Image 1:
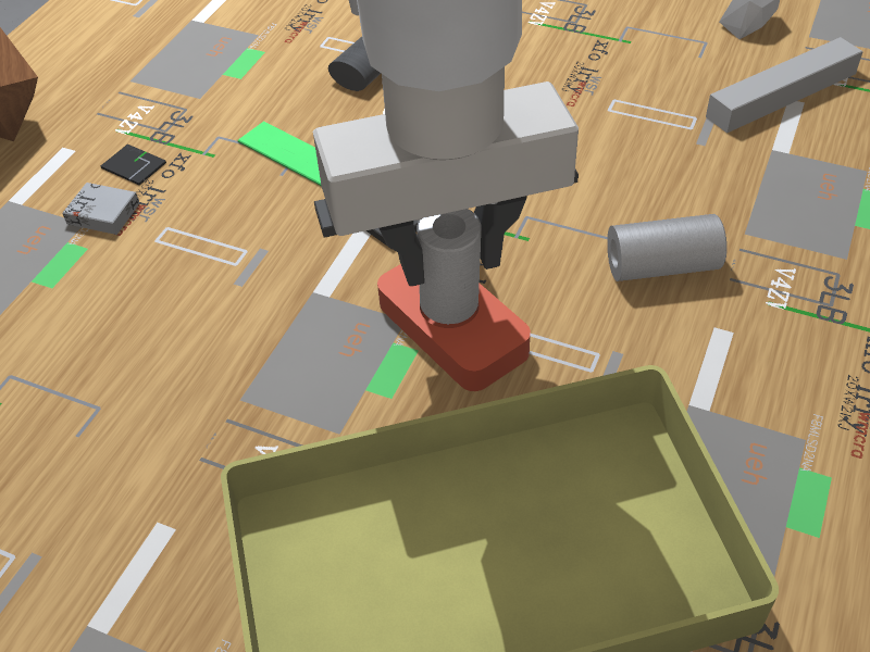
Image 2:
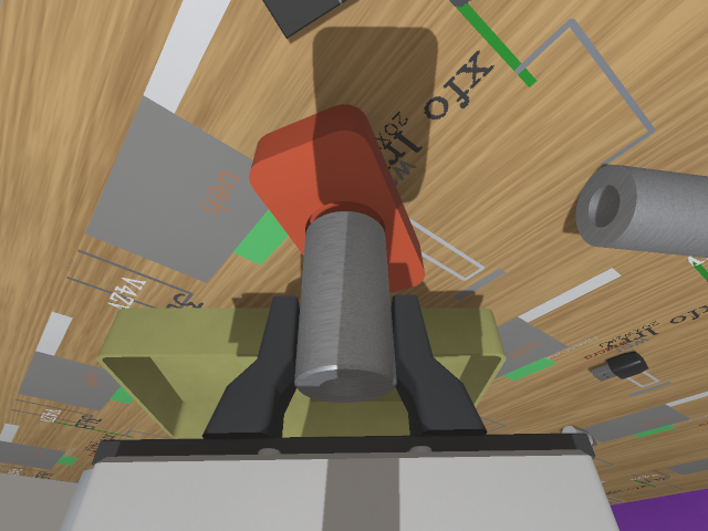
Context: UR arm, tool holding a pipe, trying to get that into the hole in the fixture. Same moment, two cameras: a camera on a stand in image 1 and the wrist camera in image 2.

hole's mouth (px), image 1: (449, 305)
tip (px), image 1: (449, 300)
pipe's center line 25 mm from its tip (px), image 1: (449, 269)
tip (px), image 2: (345, 239)
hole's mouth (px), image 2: (345, 232)
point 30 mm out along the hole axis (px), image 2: (345, 296)
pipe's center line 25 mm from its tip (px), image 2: (345, 296)
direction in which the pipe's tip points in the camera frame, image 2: [-0.01, -0.81, 0.59]
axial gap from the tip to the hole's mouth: 4 mm
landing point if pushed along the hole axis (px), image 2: (345, 232)
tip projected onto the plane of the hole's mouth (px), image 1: (449, 305)
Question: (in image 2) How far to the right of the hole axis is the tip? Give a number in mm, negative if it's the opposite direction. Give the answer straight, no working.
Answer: 0
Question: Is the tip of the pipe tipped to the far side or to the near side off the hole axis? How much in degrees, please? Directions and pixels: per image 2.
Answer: near side, 5°
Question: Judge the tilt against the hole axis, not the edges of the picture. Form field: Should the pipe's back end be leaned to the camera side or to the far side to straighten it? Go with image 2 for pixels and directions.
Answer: The back end should be leaned 5° to the camera side.
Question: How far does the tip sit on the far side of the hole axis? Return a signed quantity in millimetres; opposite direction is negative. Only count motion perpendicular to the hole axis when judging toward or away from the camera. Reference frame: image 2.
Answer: 0
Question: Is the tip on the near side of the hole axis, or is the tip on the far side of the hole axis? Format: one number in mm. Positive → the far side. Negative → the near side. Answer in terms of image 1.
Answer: 0
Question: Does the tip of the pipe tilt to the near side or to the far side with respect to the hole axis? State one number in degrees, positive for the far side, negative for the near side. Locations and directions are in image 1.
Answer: +5
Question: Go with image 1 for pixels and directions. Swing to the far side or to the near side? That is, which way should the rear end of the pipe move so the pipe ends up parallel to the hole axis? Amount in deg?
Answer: far side, 5°
